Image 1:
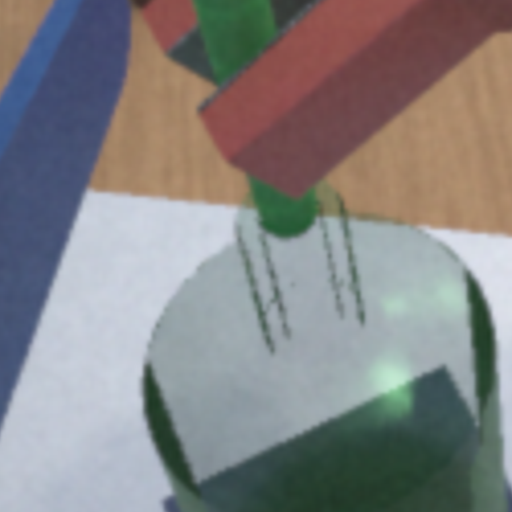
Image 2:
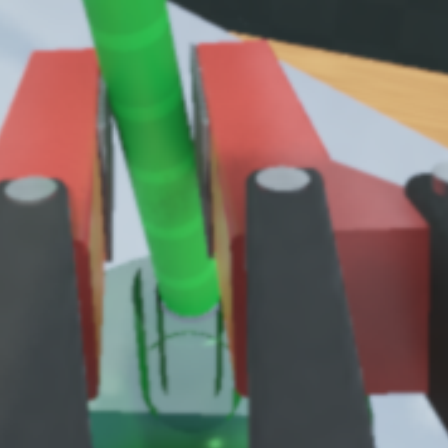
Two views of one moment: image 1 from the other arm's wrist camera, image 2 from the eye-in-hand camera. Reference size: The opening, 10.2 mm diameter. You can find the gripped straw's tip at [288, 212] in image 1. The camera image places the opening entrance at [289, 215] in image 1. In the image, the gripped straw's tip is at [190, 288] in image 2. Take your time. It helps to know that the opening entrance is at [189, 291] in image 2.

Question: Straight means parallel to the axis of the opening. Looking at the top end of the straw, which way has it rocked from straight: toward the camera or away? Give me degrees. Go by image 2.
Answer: Away from the camera, 3°
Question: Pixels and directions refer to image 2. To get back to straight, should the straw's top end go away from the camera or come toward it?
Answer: Toward
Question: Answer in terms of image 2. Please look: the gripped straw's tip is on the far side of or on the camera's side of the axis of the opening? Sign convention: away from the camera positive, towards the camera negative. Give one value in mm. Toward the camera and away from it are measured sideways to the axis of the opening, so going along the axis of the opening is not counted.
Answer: 0
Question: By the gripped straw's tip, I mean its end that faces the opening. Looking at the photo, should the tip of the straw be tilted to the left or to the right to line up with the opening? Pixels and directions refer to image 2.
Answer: To the left.
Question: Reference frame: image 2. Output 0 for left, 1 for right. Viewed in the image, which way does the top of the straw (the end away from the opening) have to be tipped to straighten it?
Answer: 1
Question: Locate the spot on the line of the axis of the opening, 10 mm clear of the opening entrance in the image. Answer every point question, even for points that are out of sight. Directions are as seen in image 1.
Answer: [281, 177]
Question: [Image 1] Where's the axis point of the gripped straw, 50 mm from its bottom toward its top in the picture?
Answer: [238, 26]
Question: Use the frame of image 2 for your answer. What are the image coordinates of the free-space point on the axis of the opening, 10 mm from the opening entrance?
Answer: [189, 256]
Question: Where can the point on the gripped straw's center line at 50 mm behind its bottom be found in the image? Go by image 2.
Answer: [138, 64]
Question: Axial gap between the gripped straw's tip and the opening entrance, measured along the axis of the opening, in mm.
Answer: 1 mm
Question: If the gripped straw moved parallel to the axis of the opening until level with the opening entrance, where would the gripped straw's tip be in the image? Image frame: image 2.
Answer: [190, 291]
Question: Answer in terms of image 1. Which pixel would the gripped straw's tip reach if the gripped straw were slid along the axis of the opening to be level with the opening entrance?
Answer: [289, 215]
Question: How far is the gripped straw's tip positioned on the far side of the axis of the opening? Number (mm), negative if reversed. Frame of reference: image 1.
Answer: 0
